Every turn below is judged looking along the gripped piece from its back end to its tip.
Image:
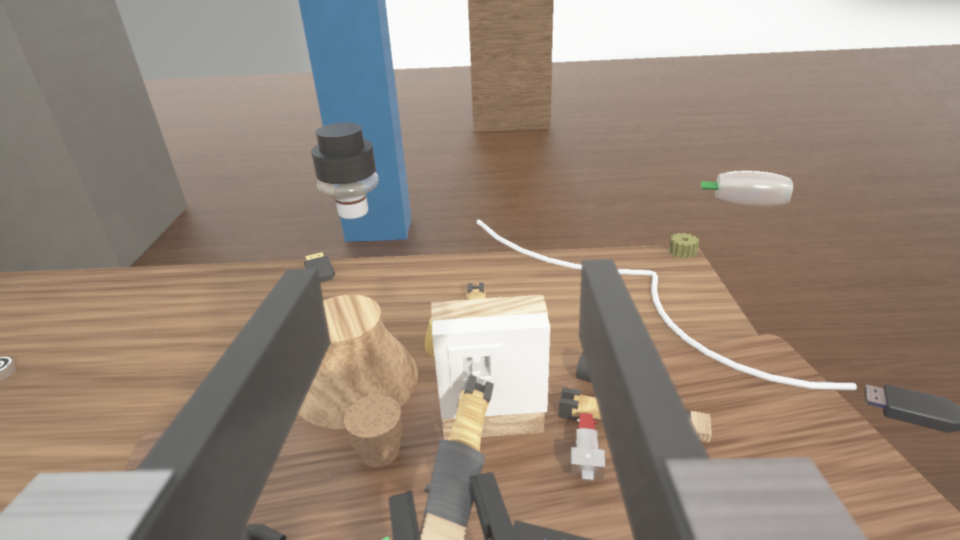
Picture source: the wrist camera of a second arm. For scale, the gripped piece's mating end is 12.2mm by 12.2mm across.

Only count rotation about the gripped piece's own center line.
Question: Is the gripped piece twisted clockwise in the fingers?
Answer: yes
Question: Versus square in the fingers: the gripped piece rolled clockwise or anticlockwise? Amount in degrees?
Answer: 24° clockwise
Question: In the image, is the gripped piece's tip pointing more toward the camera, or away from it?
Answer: away
